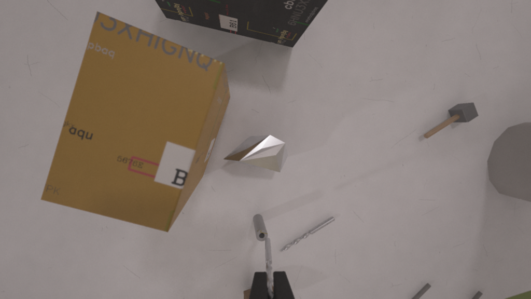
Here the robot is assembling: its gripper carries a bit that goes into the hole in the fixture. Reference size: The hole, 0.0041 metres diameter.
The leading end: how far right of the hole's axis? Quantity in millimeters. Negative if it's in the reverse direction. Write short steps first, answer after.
Leading end at (267, 239), hole at (261, 235)
Gap along the axis ≈ 6.3 mm
Pushed straight in, it lands at (266, 235)
Its miss has a component of 4.3 px right
Scale that way ≈ 1.41 px/mm
Offset = 4.3 / 1.41 = 3.0 mm
Answer: 3.0
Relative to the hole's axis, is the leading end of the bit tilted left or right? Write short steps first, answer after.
Leading end at (267, 239)
30 mm back along its center line: (269, 269)
If it were straight, that would be at (275, 268)
The difference has a component of 6.6 px left
At about 1.84 px/mm, that's 6.6 / 1.84 = 3.6 mm
Its tail end leans asin(3.6 / 30) = 7° that way, so its leading end points right
Answer: Right
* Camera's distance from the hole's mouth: 16.4 cm
